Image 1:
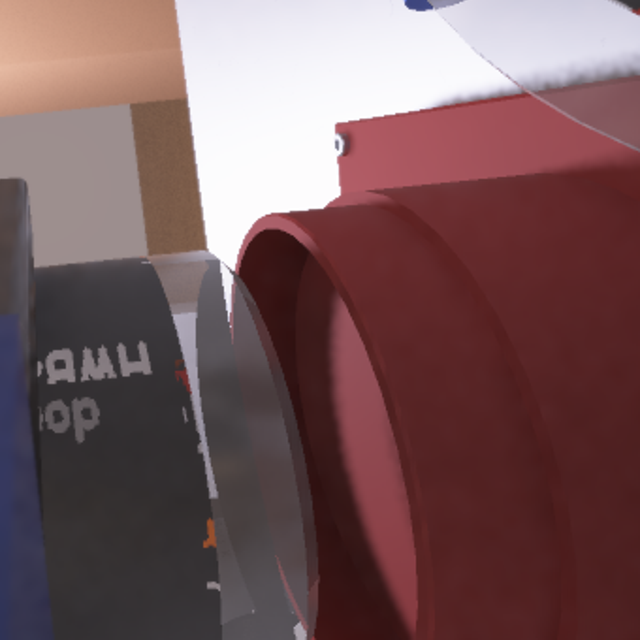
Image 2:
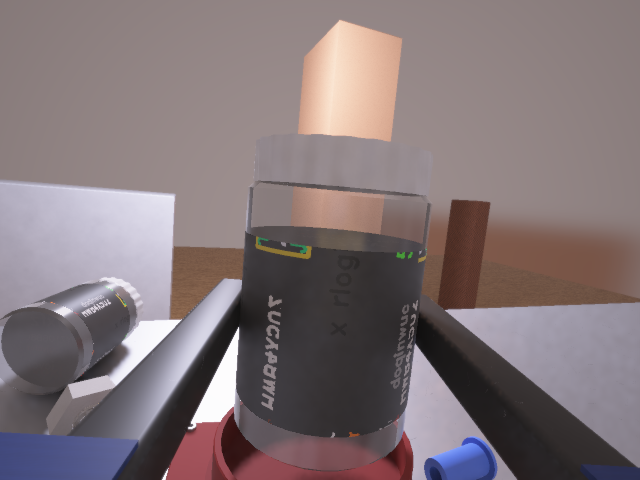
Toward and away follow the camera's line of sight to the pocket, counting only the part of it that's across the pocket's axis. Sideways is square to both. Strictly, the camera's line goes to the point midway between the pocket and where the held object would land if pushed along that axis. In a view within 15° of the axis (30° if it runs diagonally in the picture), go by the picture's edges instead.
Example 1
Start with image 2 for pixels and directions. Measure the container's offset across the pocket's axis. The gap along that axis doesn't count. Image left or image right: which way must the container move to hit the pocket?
Image left

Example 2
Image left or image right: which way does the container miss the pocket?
Image right

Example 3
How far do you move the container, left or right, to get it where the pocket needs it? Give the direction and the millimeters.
0.8 mm left
